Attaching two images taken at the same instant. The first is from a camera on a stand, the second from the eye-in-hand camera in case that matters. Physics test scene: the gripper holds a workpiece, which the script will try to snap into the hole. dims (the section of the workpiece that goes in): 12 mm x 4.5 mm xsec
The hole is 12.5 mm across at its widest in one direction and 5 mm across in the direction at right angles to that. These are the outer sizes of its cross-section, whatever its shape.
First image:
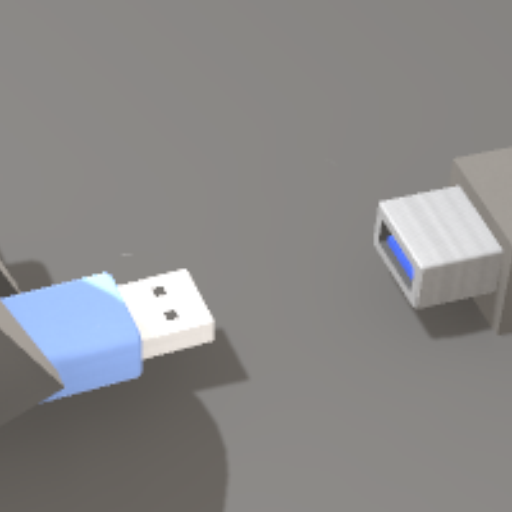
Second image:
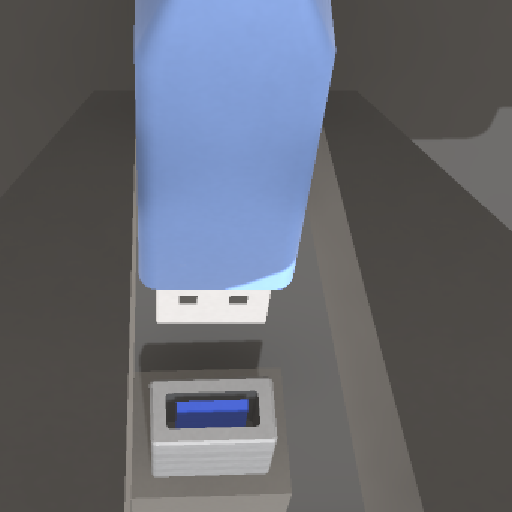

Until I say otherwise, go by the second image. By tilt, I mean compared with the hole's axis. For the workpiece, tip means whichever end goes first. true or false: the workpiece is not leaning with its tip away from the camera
true

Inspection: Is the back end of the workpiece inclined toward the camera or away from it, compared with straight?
The back end is inclined 3.5° away from the camera.

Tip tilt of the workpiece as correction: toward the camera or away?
As correction, the tip should be tilted 3.5° away from the camera.

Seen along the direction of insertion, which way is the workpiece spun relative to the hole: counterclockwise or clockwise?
It's spun clockwise.

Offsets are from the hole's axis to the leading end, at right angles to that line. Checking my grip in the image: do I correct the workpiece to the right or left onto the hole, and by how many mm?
Right, 1.5 mm

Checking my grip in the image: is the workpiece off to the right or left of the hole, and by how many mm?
Left, 1.5 mm

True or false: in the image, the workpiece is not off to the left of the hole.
False
